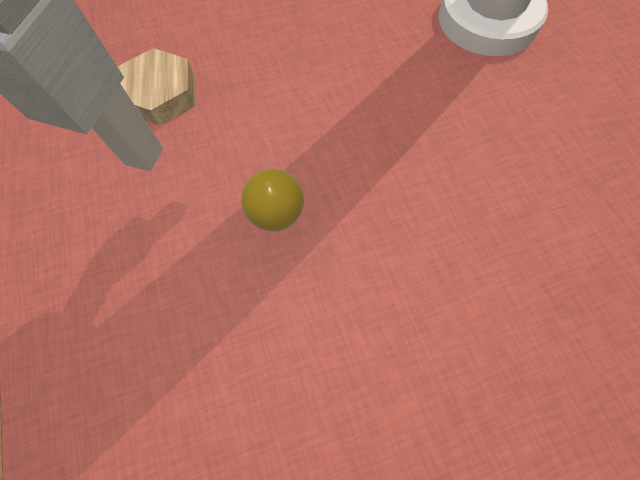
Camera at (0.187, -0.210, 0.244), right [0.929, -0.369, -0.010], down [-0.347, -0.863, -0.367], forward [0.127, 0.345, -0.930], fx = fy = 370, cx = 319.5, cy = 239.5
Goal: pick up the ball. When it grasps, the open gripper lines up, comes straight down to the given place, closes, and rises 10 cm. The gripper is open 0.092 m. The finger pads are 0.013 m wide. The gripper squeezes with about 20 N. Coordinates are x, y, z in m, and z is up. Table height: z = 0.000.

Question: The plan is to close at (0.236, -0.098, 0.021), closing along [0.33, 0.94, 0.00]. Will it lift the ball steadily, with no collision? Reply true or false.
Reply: false
